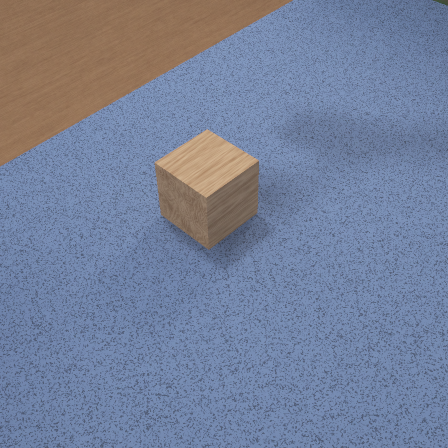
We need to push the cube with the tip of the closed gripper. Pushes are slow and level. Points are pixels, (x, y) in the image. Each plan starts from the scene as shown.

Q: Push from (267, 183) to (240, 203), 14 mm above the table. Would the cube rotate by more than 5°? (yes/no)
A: yes

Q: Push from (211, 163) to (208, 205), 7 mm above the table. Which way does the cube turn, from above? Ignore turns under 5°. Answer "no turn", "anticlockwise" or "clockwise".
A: no turn

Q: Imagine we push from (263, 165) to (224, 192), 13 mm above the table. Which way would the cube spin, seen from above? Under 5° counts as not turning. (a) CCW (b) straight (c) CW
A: b

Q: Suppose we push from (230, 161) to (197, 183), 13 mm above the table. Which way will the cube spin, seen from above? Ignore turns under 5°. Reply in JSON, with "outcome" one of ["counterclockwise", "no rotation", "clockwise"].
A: {"outcome": "counterclockwise"}

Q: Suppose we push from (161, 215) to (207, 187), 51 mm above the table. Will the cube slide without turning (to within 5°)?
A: No

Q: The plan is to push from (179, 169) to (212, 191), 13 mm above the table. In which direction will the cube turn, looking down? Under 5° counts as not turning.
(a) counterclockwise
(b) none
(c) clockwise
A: c
